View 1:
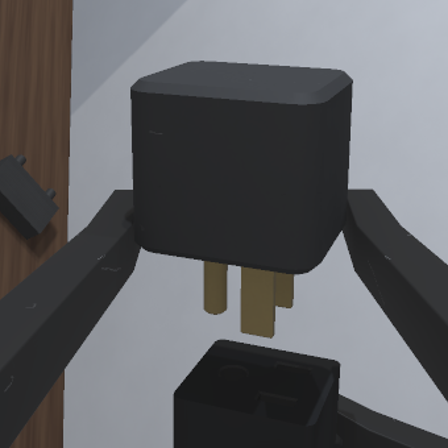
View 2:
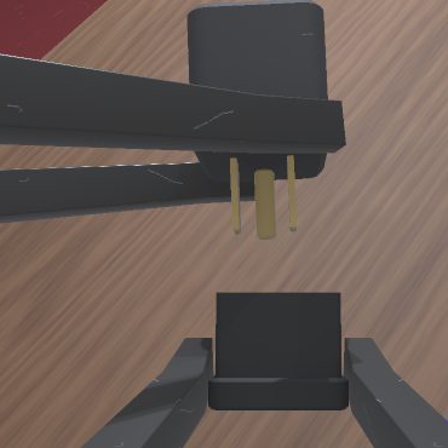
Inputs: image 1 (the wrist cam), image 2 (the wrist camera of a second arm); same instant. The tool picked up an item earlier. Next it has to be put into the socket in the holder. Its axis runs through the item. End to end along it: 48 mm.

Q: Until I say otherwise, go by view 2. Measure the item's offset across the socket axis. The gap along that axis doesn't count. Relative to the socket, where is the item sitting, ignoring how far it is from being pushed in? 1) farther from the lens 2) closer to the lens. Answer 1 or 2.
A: 1

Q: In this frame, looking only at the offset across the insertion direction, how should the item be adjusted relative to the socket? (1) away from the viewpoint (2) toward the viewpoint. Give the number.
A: 2

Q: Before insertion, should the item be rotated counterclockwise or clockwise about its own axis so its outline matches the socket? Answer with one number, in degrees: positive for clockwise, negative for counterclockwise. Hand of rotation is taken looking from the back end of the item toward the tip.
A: -1

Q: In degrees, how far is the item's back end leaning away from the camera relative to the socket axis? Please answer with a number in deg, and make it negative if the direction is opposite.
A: 0

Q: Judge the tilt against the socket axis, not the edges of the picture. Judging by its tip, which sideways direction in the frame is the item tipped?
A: Right

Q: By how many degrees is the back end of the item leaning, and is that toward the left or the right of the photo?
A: 2°, toward the left.

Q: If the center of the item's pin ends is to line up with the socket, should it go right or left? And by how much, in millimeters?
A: Right, 2.9 mm

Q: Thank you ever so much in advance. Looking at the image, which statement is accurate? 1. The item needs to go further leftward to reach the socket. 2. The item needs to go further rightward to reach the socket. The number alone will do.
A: 2
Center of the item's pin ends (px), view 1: (243, 315)
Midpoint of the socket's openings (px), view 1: (260, 378)
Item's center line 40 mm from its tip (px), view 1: (245, 117)
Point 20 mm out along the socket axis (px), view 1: (263, 285)
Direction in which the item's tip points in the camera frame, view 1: [-0.01, 0.97, 0.24]
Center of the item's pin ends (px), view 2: (265, 234)
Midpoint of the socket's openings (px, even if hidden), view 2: (278, 296)
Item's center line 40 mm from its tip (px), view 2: (258, 66)
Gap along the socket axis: 14.4 mm
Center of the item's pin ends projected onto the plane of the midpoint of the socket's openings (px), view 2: (265, 296)
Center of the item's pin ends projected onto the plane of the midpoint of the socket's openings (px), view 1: (241, 382)

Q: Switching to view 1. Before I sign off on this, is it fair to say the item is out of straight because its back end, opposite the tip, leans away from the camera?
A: No

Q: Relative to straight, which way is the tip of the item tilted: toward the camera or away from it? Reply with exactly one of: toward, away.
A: away
